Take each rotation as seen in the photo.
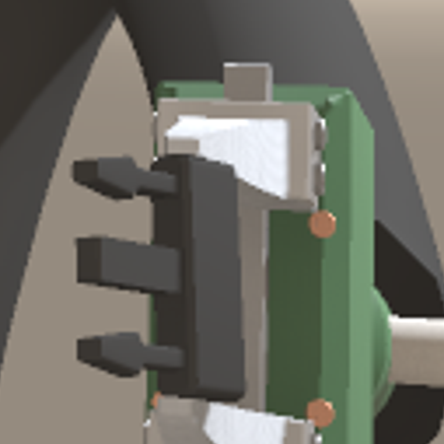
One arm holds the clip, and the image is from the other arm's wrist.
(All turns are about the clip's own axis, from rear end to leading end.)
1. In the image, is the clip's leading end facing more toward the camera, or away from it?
toward
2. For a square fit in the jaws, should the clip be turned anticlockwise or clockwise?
clockwise
